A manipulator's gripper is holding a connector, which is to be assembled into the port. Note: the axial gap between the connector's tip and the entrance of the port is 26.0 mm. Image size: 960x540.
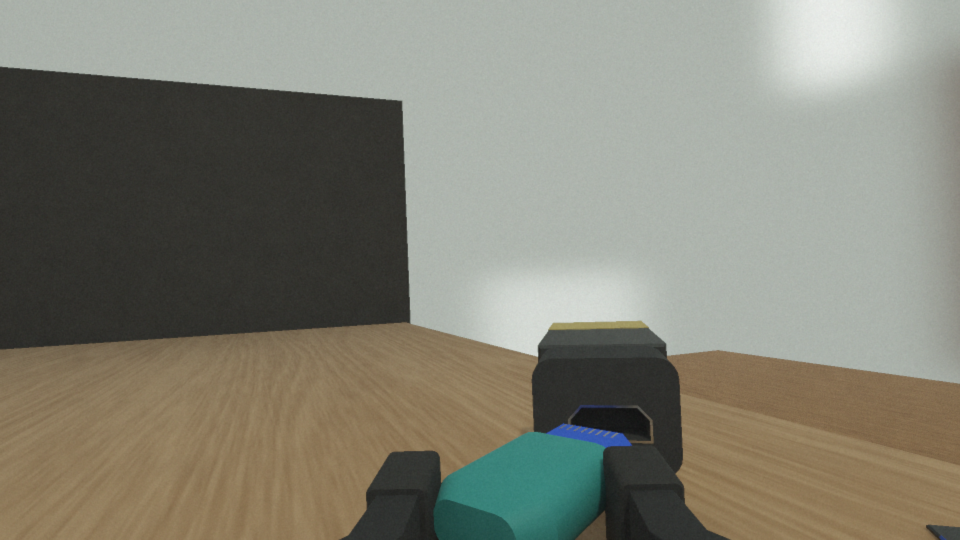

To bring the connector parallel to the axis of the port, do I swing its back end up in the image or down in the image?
Up
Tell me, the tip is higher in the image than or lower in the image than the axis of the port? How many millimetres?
2 mm higher
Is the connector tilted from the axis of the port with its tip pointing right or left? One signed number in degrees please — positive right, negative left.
26
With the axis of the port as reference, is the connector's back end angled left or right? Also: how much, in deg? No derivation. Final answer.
26° left
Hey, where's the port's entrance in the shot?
(609,423)
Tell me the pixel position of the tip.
(593,446)
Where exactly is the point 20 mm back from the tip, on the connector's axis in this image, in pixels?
(550,477)
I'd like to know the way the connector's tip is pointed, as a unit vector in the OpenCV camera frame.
[0.60, -0.05, 0.80]
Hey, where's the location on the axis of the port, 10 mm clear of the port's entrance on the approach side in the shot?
(611,434)
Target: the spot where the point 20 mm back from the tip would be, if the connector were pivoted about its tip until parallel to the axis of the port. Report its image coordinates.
(594,478)
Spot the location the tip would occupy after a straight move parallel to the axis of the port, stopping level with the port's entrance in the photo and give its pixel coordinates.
(592,417)
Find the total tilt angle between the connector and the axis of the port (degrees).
26
